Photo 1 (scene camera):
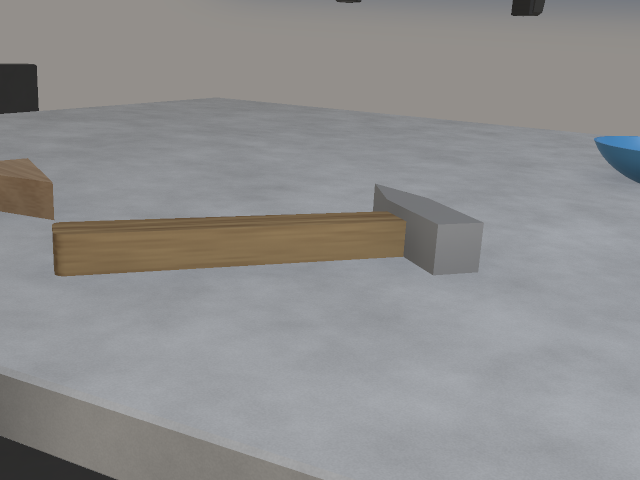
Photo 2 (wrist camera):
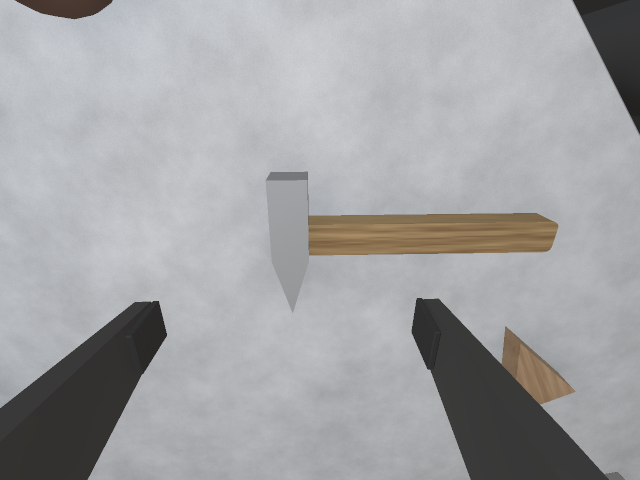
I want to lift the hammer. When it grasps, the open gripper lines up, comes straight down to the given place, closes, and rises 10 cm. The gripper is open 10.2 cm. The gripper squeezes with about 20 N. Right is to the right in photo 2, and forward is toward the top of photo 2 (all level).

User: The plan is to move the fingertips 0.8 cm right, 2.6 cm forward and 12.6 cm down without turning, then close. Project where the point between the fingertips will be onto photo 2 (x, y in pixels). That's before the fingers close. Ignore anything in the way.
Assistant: [310, 182]

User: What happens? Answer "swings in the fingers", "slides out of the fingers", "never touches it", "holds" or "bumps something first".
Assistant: swings in the fingers
